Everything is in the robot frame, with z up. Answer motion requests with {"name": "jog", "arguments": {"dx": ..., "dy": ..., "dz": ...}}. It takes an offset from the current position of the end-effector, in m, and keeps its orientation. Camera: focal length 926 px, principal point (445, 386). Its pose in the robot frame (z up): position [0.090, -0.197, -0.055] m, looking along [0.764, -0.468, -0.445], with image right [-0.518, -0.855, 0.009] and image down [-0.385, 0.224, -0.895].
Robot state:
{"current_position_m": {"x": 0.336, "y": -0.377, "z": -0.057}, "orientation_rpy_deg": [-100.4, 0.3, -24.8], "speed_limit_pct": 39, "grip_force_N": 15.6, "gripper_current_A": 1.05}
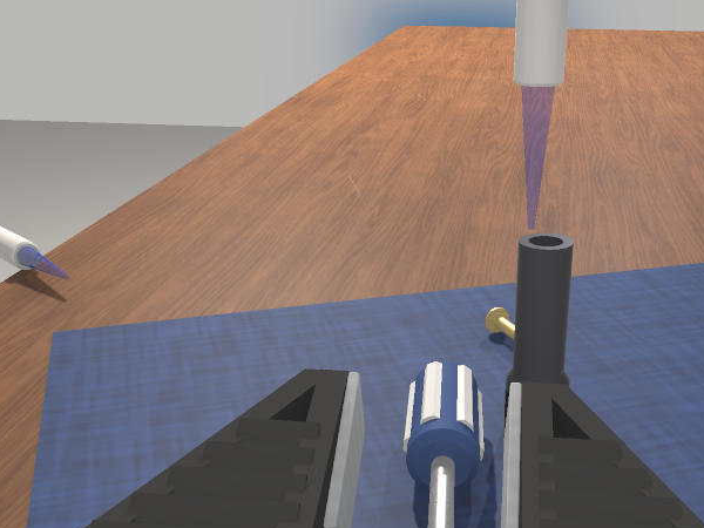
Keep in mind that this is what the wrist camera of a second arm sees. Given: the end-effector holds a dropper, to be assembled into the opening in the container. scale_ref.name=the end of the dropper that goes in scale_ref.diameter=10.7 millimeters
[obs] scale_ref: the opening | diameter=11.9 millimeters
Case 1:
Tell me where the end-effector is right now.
{"x": 0.336, "y": -0.377, "z": -0.057}
